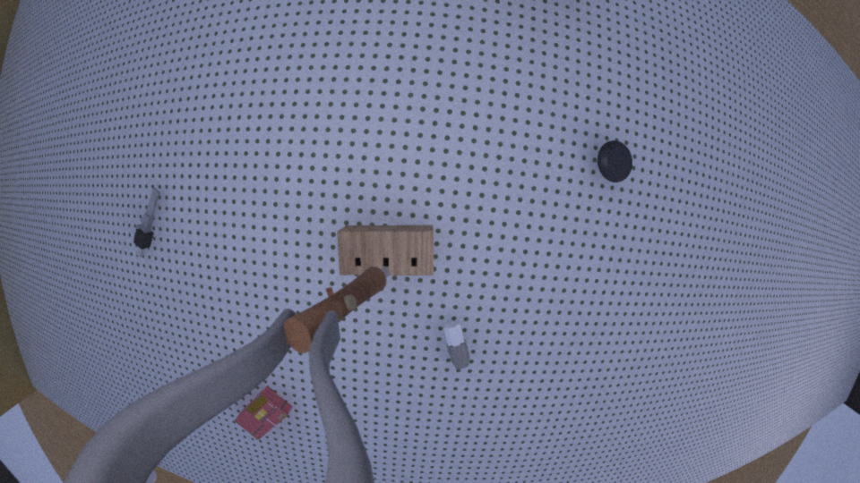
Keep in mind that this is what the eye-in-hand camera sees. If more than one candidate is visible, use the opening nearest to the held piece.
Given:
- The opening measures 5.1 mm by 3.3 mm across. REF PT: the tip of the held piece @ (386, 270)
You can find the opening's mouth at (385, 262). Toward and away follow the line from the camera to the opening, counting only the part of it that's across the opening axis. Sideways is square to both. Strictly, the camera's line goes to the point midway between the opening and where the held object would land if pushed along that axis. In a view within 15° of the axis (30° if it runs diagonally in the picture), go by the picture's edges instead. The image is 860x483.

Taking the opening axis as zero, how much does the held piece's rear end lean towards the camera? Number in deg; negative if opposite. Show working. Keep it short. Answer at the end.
Leading end at (386, 270)
50 mm back along its center line: (343, 301)
If it were straight, that would be at (374, 303)
The difference has a component of 11.7 px further from the camera
At about 2.12 px/mm, that's 11.7 / 2.12 = 5.5 mm
Its rear end leans asin(5.5 / 50) = 6° that way, so its leading end points nearer to the camera
Answer: -6
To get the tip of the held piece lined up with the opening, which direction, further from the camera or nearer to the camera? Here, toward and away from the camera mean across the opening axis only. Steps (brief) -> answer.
Leading end at (386, 270), opening at (385, 262)
Gap along the axis ≈ 11.2 mm
Pushed straight in, it lands at (388, 265)
Its miss has a component of 2.1 px further from the camera
Scale that way ≈ 1.62 px/mm
Offset = 2.1 / 1.62 = 1.3 mm
Answer: Nearer
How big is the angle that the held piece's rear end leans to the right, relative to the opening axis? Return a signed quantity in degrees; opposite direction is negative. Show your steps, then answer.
Leading end at (386, 270)
50 mm back along its center line: (343, 301)
If it were straight, that would be at (374, 303)
The difference has a component of 29.0 px to the left
At about 2.35 px/mm, that's 29.0 / 2.35 = 12.3 mm
Its rear end leans asin(12.3 / 50) = 14° that way, so its leading end points to the right
Answer: -14
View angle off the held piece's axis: 27°
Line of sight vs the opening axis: 16°
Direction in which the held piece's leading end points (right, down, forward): [0.26, -0.19, 0.95]
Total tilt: 16°
